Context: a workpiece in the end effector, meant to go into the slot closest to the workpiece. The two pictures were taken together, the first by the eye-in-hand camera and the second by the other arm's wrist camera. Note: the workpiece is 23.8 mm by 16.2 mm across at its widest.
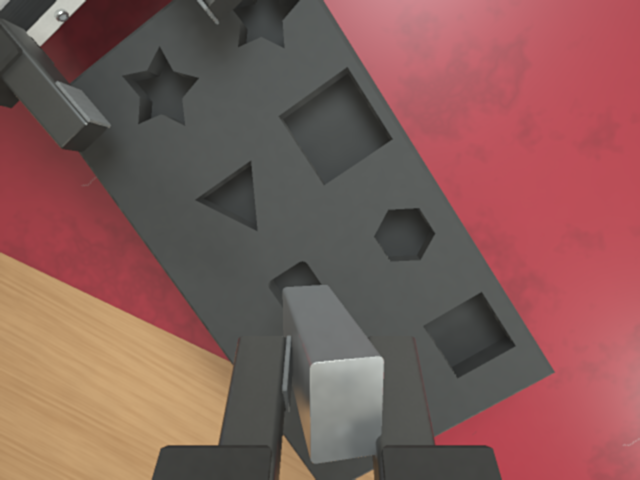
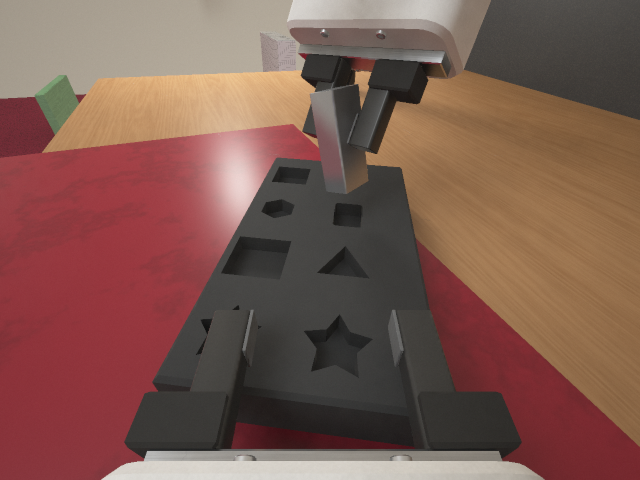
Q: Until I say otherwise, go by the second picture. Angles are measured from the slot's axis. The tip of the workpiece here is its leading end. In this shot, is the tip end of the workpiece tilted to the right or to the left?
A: It's tilted to the right.
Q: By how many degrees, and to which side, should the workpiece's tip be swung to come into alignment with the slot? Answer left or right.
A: 12.8 degrees, left
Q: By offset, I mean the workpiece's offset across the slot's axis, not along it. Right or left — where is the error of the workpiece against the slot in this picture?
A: Left
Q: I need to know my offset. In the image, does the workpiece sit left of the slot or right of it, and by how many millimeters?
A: Left of it, 2.1 mm
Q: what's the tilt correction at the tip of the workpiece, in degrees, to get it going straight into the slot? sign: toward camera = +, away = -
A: -9.7°
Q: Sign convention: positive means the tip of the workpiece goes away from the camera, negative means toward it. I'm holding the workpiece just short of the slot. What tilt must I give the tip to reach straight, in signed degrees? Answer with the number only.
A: 9.7
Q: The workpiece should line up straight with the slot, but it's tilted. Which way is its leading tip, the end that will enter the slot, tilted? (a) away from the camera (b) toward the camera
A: b
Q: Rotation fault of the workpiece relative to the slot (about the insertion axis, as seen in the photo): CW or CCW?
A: CW
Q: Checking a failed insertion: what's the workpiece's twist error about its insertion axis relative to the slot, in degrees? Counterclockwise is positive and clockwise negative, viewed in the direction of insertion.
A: -33.8°
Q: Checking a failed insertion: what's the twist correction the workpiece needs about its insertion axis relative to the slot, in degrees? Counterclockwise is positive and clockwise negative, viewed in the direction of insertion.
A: 33.8°
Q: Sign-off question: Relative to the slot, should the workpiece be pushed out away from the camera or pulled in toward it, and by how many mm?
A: In toward the camera, 2.9 mm
